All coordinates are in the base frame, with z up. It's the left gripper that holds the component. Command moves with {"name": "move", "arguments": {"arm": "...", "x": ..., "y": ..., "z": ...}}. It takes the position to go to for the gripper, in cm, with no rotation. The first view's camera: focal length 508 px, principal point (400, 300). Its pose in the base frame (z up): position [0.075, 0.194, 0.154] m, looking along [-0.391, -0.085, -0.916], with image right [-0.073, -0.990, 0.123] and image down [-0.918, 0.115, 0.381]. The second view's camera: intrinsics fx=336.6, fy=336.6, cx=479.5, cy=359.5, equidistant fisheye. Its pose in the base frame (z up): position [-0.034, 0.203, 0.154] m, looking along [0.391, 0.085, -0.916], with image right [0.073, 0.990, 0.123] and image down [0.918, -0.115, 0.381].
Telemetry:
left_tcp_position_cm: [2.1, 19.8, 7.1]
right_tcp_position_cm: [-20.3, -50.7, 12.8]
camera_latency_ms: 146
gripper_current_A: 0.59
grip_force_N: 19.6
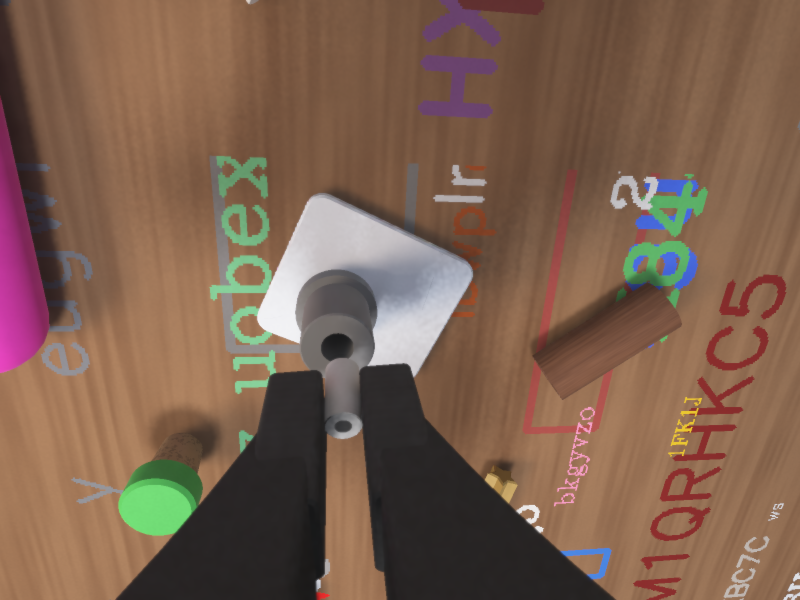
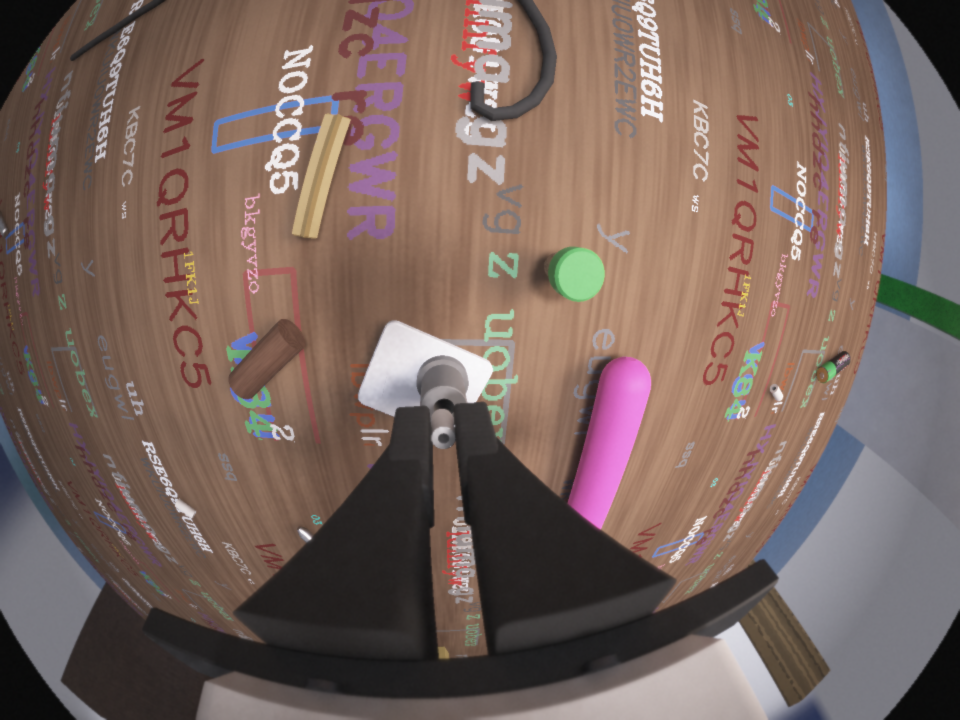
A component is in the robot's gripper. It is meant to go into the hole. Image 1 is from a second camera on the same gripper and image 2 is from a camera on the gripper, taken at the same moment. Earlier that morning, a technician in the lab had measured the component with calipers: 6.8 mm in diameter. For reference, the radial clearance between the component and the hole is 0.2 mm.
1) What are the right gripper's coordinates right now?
[-20.3, -50.7, 12.8]

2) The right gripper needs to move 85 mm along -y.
{"name": "move", "arguments": {"arm": "right", "x": -20.3, "y": -59.2, "z": 12.8}}

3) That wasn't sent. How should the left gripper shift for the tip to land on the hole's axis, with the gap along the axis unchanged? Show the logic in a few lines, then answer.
Now at [2.1, 19.8, 7.1]
Move by [0.1, 0.1, 0.0]
x: 2.1 + 0.1 = 2.2
y: 19.8 + 0.1 = 19.9
z: 7.1 + 0.0 = 7.1
So: {"name": "move", "arguments": {"arm": "left", "x": 2.2, "y": 19.9, "z": 7.1}}
